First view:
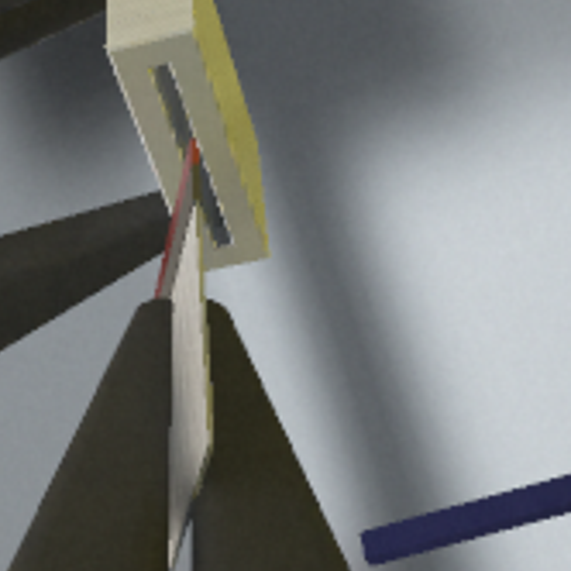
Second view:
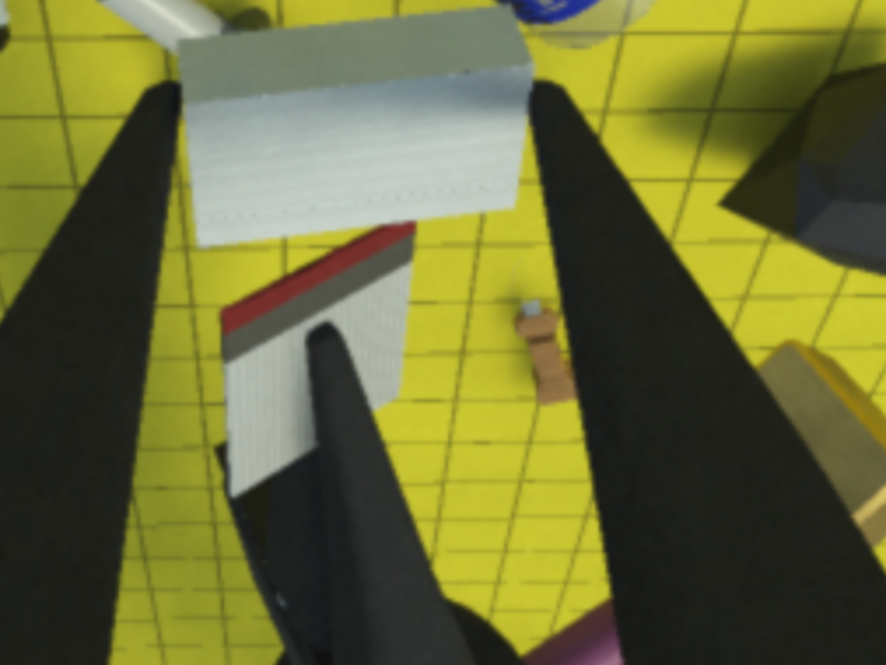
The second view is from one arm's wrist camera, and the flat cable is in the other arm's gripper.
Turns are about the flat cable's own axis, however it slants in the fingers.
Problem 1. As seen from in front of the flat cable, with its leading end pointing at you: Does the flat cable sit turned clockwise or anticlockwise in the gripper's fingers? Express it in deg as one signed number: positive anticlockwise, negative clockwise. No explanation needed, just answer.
8

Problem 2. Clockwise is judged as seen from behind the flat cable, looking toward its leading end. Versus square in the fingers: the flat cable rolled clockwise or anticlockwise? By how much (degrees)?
Clockwise, 8°

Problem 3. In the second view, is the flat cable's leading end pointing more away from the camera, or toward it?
Toward

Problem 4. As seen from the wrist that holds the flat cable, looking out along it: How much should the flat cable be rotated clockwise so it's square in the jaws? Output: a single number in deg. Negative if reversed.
-8

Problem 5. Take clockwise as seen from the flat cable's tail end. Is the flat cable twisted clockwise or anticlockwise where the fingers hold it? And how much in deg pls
Clockwise, 8°
